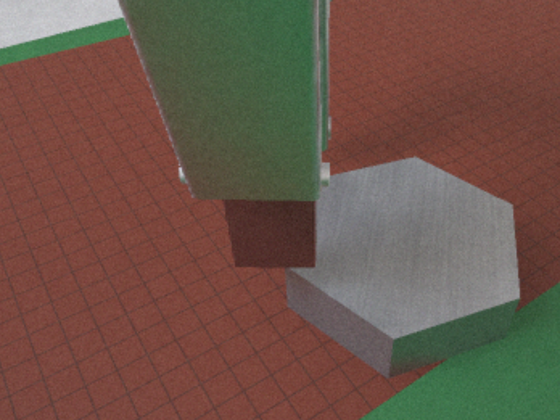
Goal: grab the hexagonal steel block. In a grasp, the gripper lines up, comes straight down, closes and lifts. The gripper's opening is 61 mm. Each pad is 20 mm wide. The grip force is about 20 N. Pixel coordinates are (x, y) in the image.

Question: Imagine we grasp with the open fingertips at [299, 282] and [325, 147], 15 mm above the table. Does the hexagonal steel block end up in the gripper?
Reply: No
